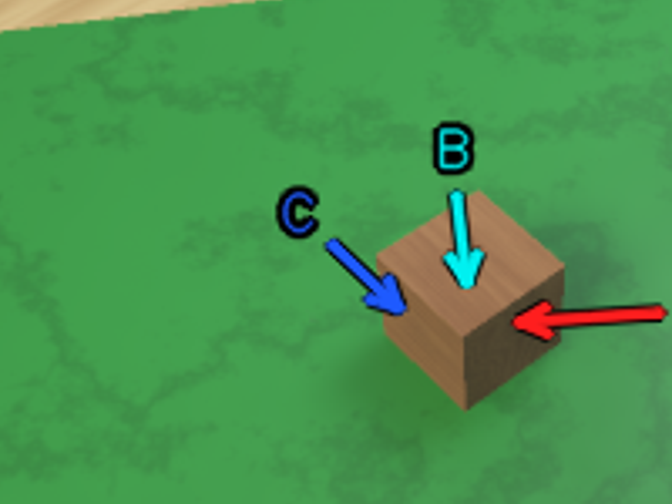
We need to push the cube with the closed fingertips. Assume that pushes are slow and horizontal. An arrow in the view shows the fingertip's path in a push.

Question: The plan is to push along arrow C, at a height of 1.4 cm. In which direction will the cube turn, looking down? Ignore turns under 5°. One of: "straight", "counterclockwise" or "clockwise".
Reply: counterclockwise
